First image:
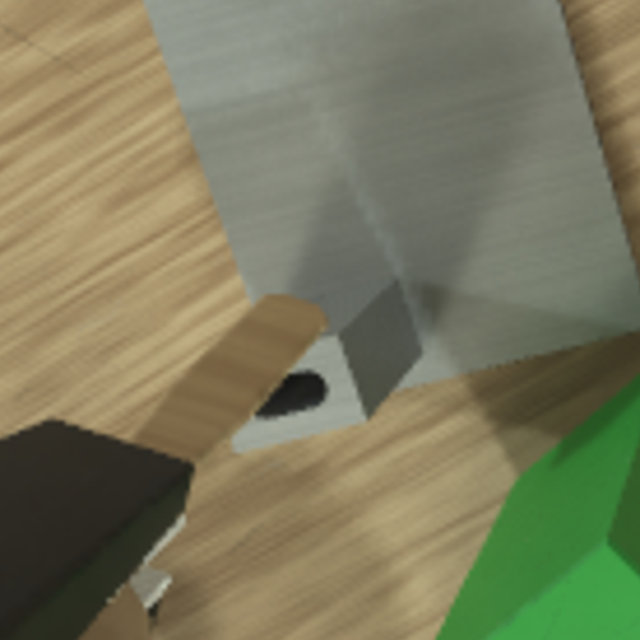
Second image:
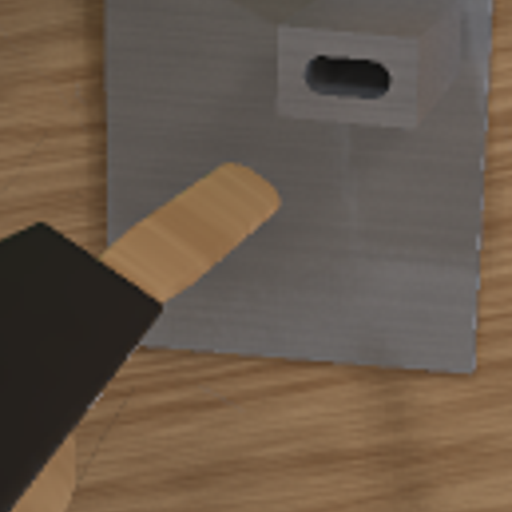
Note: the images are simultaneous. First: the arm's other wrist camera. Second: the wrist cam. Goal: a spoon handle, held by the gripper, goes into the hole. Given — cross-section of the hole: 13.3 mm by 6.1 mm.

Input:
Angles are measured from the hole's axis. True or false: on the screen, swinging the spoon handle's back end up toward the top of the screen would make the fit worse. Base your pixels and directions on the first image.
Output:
False

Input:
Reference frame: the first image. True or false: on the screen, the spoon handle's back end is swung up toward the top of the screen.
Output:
False

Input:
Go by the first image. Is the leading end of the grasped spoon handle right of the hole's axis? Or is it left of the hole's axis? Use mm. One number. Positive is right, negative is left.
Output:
6.7

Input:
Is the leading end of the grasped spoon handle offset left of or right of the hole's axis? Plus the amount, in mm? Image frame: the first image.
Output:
Right, 6.7 mm

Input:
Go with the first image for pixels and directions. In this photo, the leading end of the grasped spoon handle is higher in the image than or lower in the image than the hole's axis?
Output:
Higher

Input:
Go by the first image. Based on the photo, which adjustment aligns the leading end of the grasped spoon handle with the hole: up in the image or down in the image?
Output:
Down

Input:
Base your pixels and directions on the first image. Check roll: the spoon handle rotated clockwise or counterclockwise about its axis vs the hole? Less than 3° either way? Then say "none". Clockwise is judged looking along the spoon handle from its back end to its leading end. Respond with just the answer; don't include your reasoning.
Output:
Clockwise

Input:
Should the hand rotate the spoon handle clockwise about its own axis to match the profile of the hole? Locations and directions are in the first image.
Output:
No

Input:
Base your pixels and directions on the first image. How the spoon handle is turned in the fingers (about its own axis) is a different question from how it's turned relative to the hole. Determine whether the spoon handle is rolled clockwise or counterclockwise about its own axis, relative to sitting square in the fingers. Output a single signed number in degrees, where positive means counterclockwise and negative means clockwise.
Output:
0.0

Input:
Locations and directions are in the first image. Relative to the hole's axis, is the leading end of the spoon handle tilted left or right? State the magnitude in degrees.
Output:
Left, 0.9°
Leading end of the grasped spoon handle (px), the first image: (300, 305)
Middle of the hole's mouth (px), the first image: (286, 394)
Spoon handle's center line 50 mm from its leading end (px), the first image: (182, 432)
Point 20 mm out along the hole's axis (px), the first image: (243, 436)
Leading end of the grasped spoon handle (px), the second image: (257, 181)
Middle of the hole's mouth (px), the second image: (347, 77)
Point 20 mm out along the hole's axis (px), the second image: (313, 109)
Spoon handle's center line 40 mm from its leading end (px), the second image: (164, 254)
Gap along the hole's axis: 10.5 mm
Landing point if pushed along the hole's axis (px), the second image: (276, 162)
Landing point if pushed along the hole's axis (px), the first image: (320, 288)
